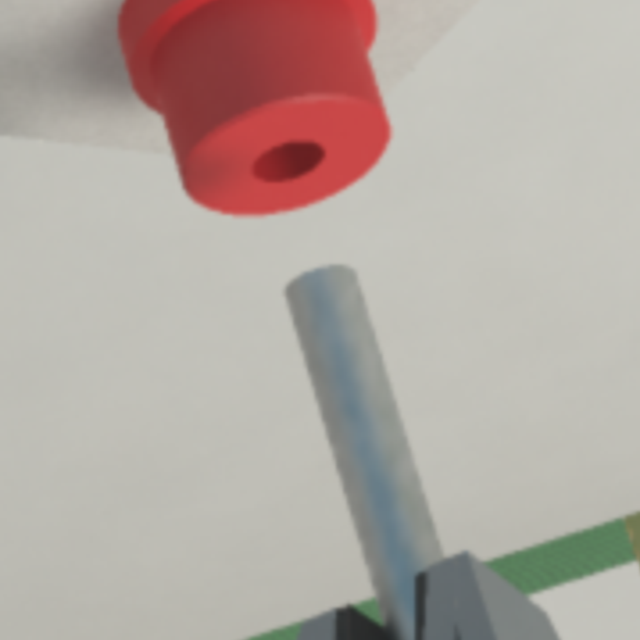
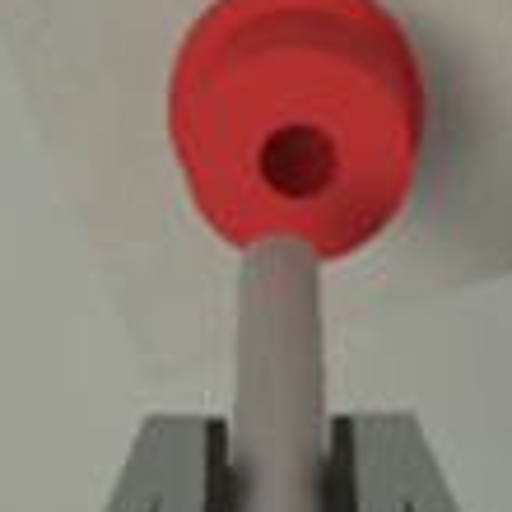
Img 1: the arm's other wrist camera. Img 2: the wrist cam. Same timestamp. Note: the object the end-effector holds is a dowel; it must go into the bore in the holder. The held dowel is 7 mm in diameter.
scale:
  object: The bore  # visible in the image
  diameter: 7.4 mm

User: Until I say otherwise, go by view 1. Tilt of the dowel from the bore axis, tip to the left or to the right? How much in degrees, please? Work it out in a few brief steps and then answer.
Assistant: Tip at (320, 283)
30 mm back along its center line: (412, 585)
If it were straight, that would be at (411, 585)
The difference has a component of 0.8 px to the right
At about 11.1 px/mm, that's 0.8 / 11.1 = 0.1 mm
Its back end leans asin(0.1 / 30) = 0° that way
=> 0°

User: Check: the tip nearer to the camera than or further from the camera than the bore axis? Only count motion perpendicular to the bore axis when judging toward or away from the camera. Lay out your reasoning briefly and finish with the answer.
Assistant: View 1: tip at (320, 283), bore at (288, 161)
View 2: tip at (279, 271), bore at (298, 161)
Let g be the gap along the axis, d the offset away from view 1's camera, and s the offset to the right in view 1
s ≈ -0.4 mm
In view 1 it looks 11.1 mm out along the axis: 0.88 g + 0.47 d = 11.1
In view 2 it looks 9.2 mm out along the axis: 0.36 g - 0.79 d - 0.5 s = 9.2
Solving: g = 15.0 mm, d = -4.5 mm
=> nearer

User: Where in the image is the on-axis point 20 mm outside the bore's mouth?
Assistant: (345, 348)

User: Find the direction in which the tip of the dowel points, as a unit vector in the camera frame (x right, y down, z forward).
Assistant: [-0.29, -0.94, 0.16]

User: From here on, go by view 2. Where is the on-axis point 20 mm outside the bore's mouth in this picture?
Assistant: (302, 250)

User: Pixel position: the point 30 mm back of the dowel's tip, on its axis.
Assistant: (280, 445)

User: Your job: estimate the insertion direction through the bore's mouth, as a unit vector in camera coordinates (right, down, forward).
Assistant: [-0.02, -0.52, 0.85]

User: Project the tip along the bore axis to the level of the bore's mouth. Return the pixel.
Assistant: (277, 204)

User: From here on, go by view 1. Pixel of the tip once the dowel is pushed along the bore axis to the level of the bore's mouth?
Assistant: (277, 140)
